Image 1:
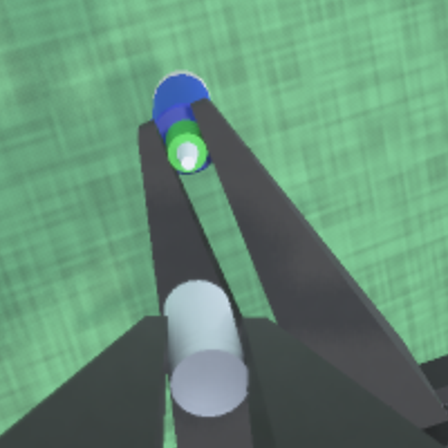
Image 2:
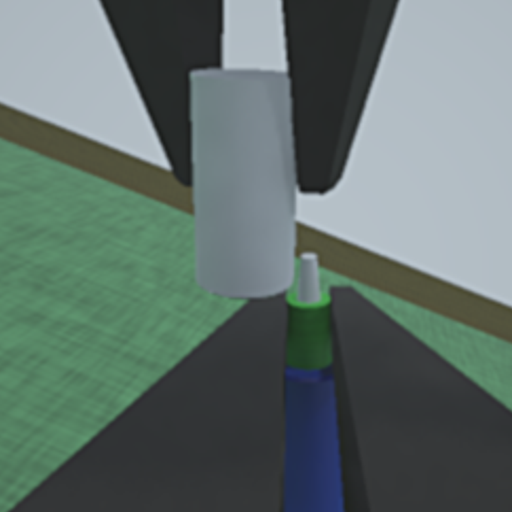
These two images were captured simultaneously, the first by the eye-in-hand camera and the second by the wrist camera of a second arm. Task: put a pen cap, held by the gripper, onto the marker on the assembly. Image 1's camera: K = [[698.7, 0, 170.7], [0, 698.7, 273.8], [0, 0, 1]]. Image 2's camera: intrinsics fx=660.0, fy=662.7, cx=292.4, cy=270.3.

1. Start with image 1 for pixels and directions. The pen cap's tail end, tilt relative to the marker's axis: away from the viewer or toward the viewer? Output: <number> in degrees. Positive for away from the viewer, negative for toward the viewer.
1

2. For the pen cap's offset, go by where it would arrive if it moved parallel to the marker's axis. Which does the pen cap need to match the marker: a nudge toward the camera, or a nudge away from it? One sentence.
It needs a nudge toward the camera.

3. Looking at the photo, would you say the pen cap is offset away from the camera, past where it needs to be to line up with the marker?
Yes

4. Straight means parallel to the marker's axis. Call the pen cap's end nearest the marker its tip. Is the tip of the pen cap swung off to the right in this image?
No.

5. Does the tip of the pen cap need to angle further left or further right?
Further right
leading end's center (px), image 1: (196, 309)
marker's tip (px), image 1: (188, 163)
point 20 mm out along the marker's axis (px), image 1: (191, 190)
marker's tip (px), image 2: (308, 256)
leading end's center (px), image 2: (244, 279)
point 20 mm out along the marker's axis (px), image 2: (309, 149)
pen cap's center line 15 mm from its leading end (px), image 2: (245, 177)
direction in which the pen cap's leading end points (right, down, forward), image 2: [-0.03, 0.93, 0.37]
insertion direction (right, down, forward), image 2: [0.00, 0.94, 0.34]
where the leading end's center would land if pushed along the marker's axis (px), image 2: (246, 318)
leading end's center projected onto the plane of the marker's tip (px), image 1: (195, 297)

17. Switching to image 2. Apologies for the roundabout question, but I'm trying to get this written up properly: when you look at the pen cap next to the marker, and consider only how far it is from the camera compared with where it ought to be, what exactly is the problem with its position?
It's too close to the camera

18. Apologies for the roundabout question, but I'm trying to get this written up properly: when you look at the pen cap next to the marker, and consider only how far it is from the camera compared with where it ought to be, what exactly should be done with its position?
Move it farther from the camera
